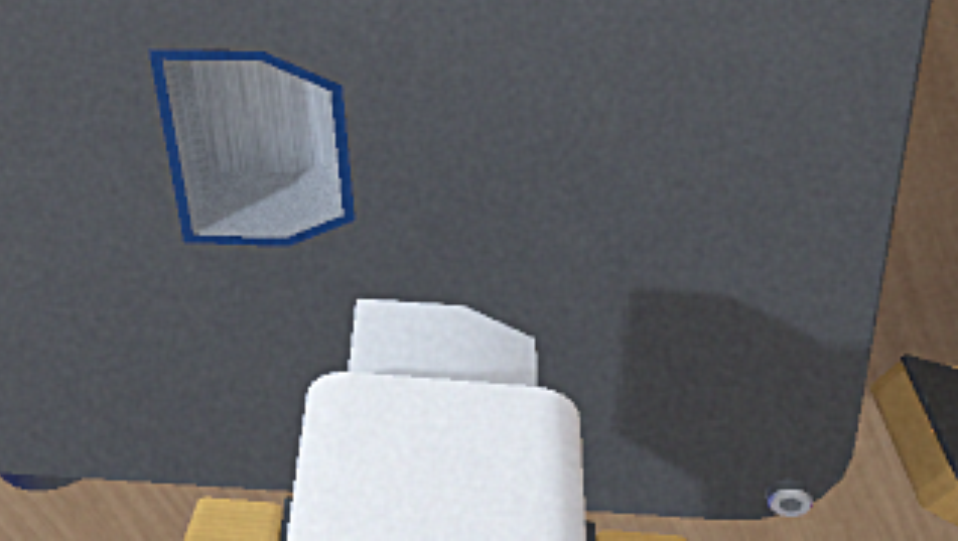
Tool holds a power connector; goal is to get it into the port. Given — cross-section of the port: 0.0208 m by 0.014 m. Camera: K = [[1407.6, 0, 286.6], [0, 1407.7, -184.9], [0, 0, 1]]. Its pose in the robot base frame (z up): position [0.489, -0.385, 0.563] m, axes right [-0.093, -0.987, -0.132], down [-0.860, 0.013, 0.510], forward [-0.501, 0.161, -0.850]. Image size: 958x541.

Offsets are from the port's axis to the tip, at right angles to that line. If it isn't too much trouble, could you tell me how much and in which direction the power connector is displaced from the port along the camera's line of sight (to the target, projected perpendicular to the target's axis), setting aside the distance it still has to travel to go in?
5.8 mm away from the camera
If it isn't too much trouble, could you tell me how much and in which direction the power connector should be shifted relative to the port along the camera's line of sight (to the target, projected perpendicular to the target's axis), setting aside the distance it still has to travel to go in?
5.8 mm toward the camera
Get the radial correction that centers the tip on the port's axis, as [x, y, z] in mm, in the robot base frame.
[8.5, 16.6, 0.0]
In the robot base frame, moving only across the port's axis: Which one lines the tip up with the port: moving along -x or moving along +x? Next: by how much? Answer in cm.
+x, 0.85 cm
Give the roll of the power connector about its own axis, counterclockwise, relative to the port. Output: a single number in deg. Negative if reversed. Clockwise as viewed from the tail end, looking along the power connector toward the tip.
-2.4
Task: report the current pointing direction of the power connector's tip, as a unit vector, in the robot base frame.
[0.00, 0.00, -1.00]
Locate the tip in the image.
(445, 390)
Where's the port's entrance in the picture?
(257, 152)
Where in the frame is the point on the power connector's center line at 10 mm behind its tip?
(440, 509)
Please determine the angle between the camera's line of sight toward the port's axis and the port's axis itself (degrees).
45.1°
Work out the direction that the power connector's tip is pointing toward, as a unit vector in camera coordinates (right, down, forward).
[0.13, -0.51, 0.85]
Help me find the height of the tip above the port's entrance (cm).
1.66 cm
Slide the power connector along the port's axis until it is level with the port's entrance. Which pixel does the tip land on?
(452, 229)
